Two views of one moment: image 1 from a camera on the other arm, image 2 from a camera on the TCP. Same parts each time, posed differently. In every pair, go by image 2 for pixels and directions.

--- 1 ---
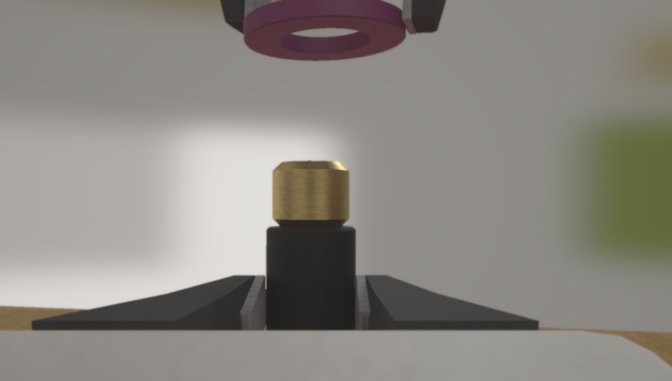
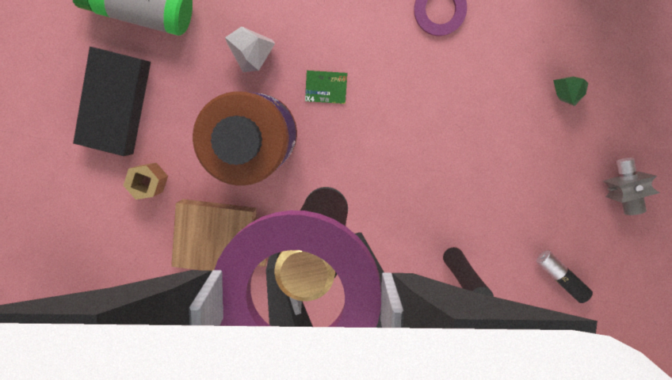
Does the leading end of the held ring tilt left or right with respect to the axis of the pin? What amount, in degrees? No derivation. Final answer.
Right, 1°

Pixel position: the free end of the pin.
(303, 274)

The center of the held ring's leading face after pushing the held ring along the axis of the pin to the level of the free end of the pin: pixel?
(310, 255)

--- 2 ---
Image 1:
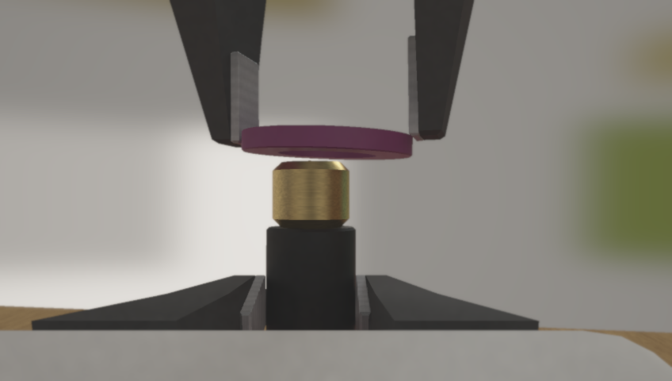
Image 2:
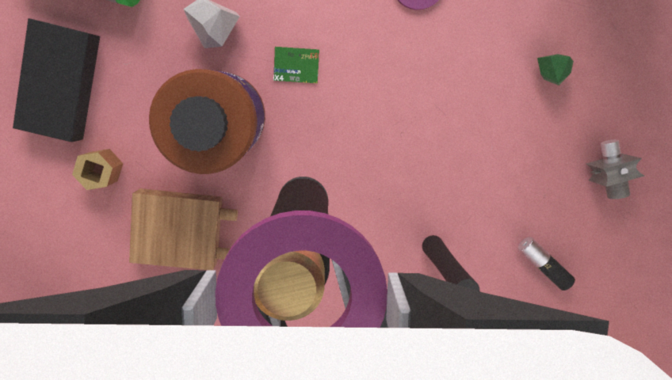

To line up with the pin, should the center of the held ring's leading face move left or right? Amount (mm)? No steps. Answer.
Left, 3.7 mm

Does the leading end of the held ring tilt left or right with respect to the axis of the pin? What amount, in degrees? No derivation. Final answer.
Left, 2°

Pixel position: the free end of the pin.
(286, 289)

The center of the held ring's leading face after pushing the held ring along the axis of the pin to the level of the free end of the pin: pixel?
(302, 287)
